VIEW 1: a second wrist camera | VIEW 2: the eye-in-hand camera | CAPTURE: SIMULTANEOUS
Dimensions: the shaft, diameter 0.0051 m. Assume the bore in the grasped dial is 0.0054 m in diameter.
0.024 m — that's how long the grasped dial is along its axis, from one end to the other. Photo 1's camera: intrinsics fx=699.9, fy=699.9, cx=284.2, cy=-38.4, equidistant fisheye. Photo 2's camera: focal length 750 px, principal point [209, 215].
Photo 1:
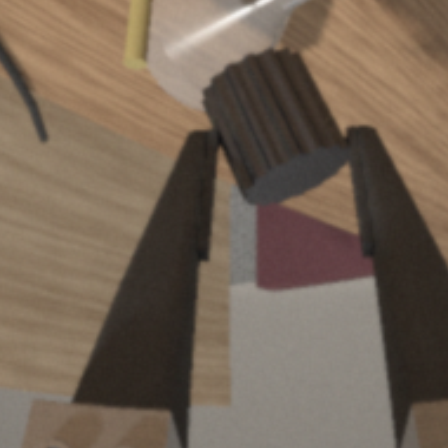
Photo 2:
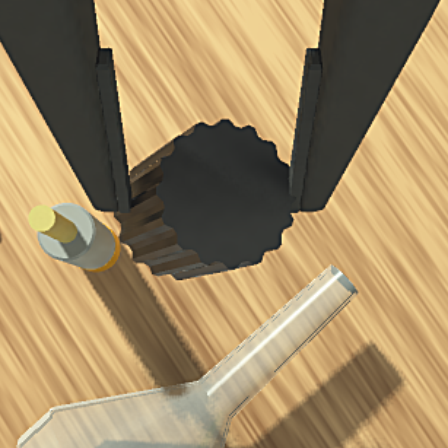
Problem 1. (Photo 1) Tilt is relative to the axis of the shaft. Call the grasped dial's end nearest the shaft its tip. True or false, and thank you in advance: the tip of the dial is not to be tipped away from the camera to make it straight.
True
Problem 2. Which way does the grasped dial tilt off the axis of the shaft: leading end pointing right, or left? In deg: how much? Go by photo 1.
left, 22 deg
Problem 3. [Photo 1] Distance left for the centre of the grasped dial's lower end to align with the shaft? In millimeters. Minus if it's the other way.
25.5
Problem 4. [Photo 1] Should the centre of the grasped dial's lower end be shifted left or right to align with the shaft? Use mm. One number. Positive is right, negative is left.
-25.5
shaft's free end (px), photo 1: [135, 63]
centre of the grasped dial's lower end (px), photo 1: [253, 81]
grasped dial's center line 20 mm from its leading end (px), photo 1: [291, 161]
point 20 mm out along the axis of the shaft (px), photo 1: [127, 149]
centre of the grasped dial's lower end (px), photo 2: [176, 215]
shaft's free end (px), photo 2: [41, 218]
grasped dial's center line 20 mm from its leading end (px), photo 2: [219, 197]
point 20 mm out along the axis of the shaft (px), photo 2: [14, 203]
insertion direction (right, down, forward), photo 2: [0.00, 0.13, 0.99]
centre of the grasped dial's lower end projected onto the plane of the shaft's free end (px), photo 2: [177, 218]
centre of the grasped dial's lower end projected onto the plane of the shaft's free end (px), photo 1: [252, 62]
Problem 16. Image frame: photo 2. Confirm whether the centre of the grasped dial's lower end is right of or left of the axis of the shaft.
right
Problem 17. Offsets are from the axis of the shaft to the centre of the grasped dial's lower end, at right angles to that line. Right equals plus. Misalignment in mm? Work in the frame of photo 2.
25.7 mm
